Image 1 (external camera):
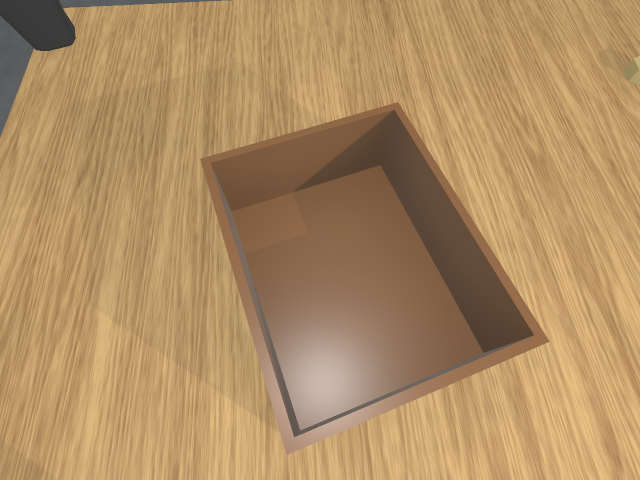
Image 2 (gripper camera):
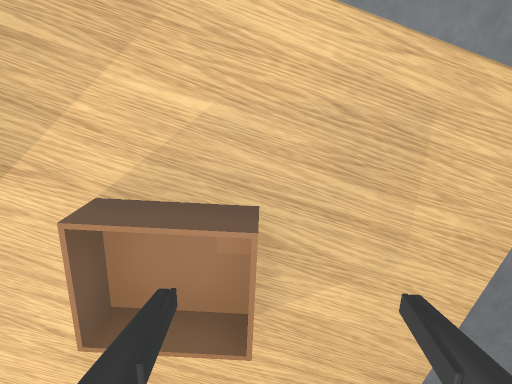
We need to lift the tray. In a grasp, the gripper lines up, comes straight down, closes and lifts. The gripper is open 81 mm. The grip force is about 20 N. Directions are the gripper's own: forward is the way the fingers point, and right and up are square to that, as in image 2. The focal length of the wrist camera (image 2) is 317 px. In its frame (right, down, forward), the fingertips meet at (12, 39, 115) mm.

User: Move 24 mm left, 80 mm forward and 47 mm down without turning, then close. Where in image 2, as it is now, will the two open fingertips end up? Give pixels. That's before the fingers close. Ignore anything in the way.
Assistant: (177, 280) and (301, 283)

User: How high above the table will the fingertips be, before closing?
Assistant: 53 mm

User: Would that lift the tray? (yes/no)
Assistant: no

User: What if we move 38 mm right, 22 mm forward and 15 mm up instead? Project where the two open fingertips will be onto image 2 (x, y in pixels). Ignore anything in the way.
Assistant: (278, 234) and (475, 238)

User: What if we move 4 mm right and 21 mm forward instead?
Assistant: (198, 266) and (388, 271)

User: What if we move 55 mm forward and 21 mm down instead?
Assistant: (205, 266) and (352, 269)

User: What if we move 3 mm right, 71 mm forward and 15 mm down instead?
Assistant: (215, 244) and (353, 247)

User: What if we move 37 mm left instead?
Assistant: (78, 294) and (298, 299)

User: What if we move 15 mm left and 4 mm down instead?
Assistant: (137, 305) and (356, 311)

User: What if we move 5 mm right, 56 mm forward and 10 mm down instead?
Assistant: (214, 248) and (364, 251)
